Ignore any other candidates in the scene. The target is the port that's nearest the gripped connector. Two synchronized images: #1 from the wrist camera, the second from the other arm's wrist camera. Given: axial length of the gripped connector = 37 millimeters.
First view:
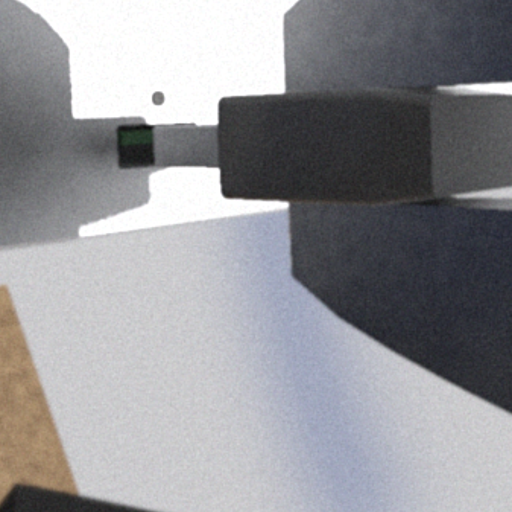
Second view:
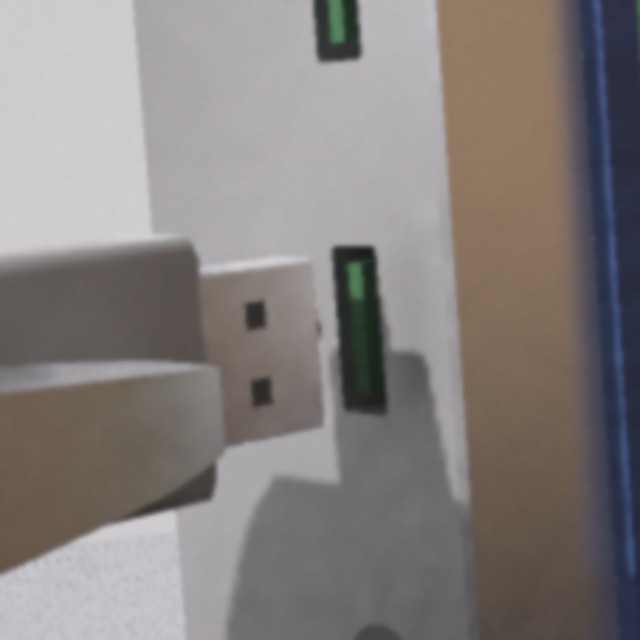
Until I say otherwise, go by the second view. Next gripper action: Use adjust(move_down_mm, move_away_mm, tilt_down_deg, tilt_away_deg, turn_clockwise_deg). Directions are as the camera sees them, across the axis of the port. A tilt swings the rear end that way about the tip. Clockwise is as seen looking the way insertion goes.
adjust(-0.1, 0.0, 0, 0, 0)
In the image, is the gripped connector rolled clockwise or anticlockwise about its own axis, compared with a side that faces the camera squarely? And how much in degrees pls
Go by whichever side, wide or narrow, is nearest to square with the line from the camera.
8.6° clockwise
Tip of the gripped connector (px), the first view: (193, 144)
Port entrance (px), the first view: (159, 144)
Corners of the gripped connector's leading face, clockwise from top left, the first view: (151, 126), (230, 122), (231, 161), (153, 168)
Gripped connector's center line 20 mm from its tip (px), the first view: (333, 143)
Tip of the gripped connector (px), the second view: (300, 341)
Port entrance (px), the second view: (359, 330)
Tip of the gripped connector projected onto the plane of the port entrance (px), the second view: (359, 331)
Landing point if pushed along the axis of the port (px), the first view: (158, 144)
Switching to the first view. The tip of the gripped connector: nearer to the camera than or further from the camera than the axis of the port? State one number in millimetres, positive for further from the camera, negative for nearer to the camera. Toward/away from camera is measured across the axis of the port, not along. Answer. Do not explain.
-0.1
